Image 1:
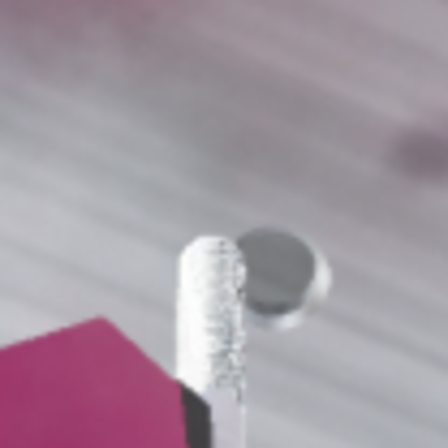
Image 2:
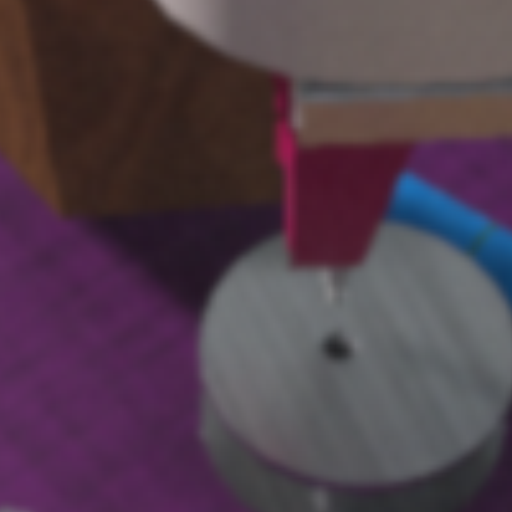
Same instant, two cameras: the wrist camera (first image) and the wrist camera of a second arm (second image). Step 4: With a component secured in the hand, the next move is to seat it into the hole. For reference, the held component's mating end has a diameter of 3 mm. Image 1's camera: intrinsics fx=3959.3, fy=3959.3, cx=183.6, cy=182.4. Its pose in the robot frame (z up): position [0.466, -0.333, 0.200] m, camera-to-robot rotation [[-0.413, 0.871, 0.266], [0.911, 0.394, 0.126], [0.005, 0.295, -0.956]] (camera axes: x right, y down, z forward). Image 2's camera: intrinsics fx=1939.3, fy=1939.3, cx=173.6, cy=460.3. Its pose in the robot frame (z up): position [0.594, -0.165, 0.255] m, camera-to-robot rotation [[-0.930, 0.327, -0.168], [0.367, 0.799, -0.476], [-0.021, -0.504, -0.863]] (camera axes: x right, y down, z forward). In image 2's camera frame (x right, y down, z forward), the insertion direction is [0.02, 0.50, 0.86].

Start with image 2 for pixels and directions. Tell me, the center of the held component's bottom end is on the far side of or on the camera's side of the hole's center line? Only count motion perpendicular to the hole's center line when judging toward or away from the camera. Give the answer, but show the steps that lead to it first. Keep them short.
Image 2: tip at (338, 296), hole at (338, 346)
Image 1: tip at (212, 264), hole at (274, 277)
Let g be the gap along the axis, d the offset away from image 2's camera, and s the offset to the right in image 2
s ≈ -0.7 mm
In image 2 it looks 7.0 mm out along the axis: 0.56 g + 0.83 d = 7.0
In image 1 it looks -0.9 mm out along the axis: 0.32 g - 0.8 d - 0.51 s = -0.9
Solving: g = 6.4 mm, d = 4.1 mm
Answer: Far side
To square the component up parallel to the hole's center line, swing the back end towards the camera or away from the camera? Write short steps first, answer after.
Tip at (338, 296)
10 mm back along its center line: (334, 261)
If it were straight, that would be at (342, 255)
The difference has a component of 6.4 px towards the camera
At about 5.84 px/mm, that's 6.4 / 5.84 = 1.1 mm
Its back end leans asin(1.1 / 10) = 6° that way, so its tip points away from the camera
Answer: Away
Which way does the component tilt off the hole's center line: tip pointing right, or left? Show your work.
Tip at (338, 296)
10 mm back along its center line: (334, 261)
If it were straight, that would be at (342, 255)
The difference has a component of 7.4 px left
At about 7.23 px/mm, that's 7.4 / 7.23 = 1.0 mm
Its back end leans asin(1.0 / 10) = 6° that way, so its tip points right
Answer: Right
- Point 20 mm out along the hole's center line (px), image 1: (287, 424)
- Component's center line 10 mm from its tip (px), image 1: (211, 366)
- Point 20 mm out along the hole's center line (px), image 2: (346, 264)
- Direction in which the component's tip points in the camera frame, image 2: [0.14, 0.41, 0.90]
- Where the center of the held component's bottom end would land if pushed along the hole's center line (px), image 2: (336, 322)
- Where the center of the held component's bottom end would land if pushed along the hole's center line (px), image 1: (211, 221)
